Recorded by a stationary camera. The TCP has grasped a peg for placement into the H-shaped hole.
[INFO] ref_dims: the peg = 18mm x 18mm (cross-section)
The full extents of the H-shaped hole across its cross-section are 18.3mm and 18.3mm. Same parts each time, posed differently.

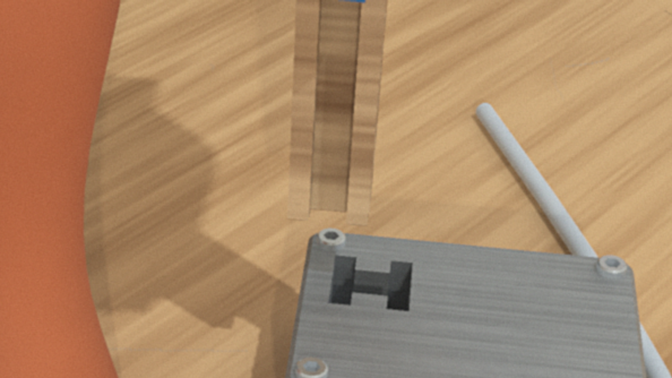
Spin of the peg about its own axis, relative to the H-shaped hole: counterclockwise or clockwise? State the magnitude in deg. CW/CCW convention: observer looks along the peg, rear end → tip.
0°

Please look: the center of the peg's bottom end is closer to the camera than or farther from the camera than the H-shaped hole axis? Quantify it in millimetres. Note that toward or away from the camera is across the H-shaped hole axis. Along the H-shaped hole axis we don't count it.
7.1 mm farther

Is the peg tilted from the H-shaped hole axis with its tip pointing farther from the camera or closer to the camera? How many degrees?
1° closer

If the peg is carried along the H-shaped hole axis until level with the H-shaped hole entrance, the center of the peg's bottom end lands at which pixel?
(326, 260)

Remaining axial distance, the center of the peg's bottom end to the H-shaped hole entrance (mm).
16.6 mm

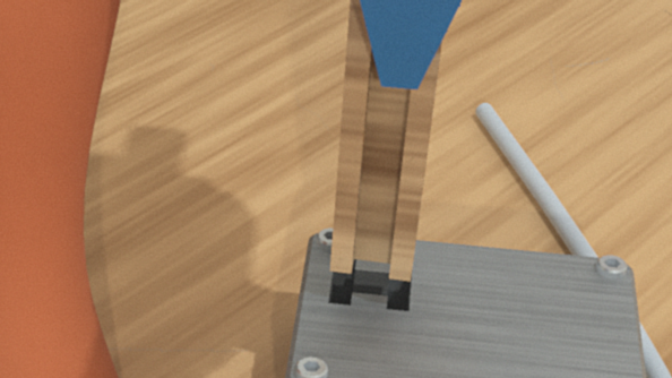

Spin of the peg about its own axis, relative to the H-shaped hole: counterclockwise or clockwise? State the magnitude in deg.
2° clockwise

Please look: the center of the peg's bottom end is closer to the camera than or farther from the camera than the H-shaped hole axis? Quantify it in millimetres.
0.1 mm closer

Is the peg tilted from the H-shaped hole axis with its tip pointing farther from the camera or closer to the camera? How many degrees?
7° farther

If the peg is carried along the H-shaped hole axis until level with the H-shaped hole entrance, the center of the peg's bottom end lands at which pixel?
(371, 282)

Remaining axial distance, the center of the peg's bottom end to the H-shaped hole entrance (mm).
9.3 mm

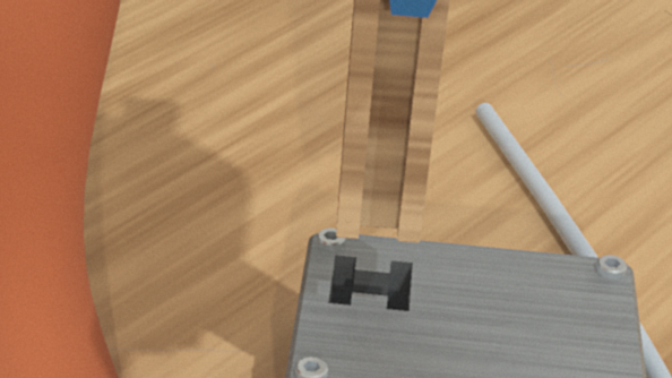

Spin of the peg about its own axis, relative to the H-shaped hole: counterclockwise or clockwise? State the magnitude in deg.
3° counterclockwise

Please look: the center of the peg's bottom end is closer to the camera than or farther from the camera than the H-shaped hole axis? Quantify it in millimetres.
2.3 mm closer

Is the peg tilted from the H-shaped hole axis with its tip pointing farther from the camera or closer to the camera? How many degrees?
0°

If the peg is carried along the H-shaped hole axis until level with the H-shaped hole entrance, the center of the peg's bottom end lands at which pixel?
(371, 288)

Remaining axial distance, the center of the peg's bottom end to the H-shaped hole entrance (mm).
20.0 mm

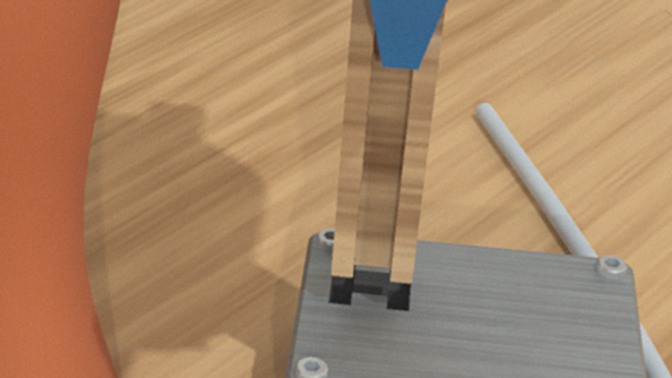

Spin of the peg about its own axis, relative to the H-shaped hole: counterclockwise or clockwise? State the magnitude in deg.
0°

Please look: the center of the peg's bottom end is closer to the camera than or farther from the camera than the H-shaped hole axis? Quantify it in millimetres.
0.0 mm

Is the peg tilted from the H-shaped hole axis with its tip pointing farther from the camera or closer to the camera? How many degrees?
0°

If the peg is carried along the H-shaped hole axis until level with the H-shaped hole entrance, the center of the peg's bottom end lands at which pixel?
(371, 282)

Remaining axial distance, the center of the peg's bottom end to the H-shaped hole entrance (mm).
7.3 mm

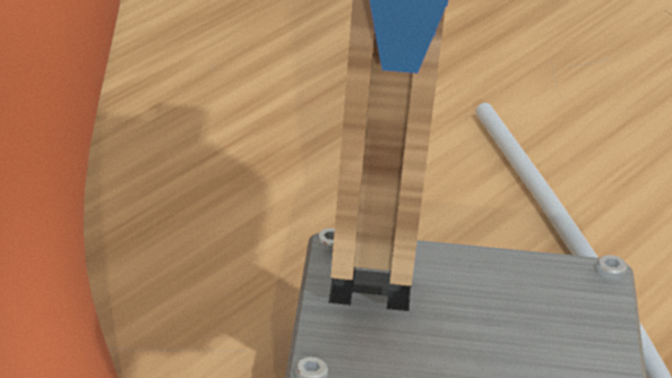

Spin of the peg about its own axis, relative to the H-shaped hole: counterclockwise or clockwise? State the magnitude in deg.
0°

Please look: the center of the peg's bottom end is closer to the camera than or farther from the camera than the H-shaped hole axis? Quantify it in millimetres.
0.1 mm farther

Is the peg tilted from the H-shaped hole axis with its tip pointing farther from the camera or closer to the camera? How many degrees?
0°

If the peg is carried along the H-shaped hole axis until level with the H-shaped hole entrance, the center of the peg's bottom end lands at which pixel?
(371, 282)

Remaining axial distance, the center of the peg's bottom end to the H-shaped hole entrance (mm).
6.6 mm

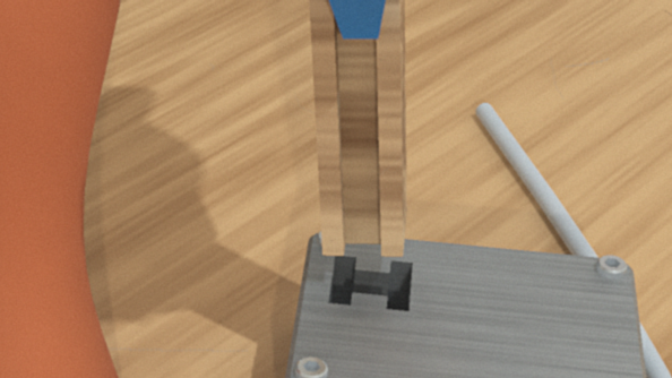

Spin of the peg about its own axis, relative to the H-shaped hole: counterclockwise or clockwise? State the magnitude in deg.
0°

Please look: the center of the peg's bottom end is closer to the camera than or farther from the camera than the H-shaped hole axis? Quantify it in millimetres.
4.4 mm farther

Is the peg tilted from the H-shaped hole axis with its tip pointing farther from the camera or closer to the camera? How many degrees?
1° closer

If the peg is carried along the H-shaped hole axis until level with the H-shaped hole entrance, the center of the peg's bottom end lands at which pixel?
(362, 270)

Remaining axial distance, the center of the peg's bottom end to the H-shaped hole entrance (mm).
10.1 mm

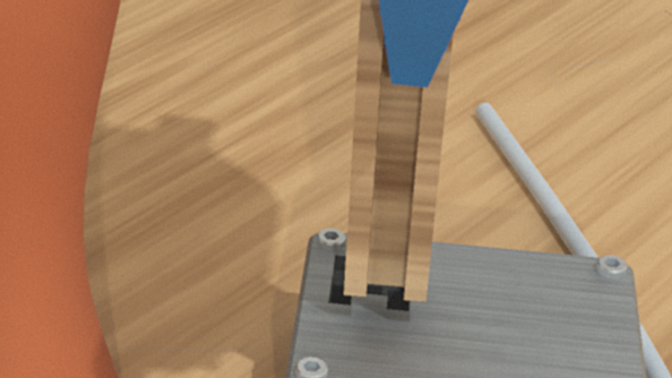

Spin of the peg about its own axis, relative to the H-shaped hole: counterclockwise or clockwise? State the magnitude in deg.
0°

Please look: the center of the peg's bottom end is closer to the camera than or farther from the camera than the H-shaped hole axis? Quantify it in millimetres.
5.7 mm closer

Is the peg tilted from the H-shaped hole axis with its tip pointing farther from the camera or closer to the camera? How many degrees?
0°

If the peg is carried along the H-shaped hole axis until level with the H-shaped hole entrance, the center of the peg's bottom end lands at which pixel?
(384, 299)

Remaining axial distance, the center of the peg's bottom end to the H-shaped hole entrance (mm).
6.8 mm

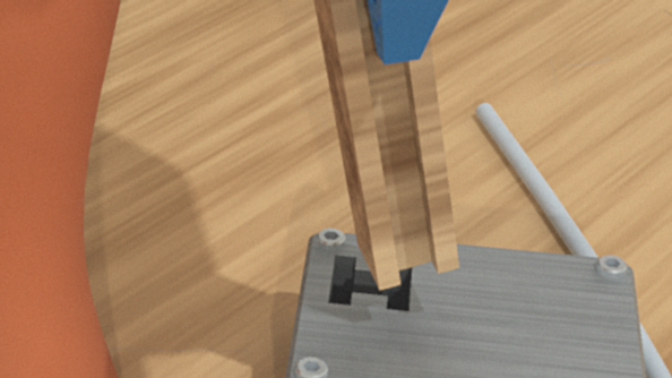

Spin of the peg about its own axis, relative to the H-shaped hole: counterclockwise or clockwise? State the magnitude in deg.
20° counterclockwise

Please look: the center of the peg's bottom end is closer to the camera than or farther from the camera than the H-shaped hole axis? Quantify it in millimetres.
6.8 mm closer

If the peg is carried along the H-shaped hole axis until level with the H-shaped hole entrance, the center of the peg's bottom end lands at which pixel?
(402, 304)

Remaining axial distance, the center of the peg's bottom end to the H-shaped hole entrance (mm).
13.2 mm
